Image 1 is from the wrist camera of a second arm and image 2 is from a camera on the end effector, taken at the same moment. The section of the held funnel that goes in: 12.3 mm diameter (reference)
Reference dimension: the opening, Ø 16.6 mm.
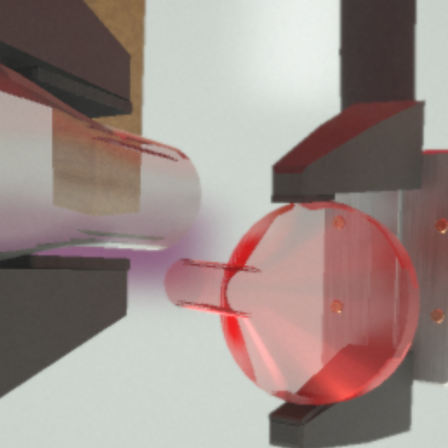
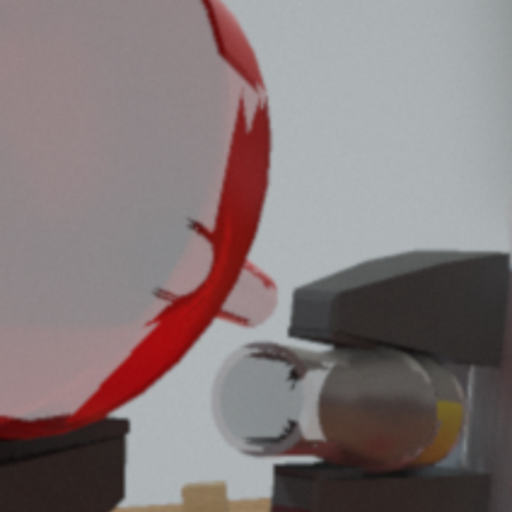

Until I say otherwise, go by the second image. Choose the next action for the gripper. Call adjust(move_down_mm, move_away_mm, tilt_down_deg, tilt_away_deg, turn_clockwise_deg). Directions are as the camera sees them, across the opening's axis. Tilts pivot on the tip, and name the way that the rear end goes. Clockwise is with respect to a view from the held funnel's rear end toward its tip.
adjust(16.5, -0.3, 6, 3, 0)
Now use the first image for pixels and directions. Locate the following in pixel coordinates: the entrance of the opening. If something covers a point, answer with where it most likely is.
x=155, y=197
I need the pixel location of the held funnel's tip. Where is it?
x=183, y=282
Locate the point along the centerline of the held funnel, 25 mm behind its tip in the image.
x=244, y=291
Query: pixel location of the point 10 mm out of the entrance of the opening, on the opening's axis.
x=182, y=202
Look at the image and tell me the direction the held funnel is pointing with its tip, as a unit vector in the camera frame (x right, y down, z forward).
[-0.52, -0.08, -0.85]
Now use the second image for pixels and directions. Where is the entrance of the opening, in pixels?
x=260, y=398
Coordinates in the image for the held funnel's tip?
x=250, y=298
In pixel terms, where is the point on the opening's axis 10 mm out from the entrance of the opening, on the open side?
x=232, y=396
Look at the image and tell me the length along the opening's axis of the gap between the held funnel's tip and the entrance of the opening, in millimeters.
9
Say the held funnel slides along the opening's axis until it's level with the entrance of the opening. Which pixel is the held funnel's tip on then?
x=276, y=305
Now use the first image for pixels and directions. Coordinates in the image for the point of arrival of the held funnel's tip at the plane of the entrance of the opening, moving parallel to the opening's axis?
x=158, y=283
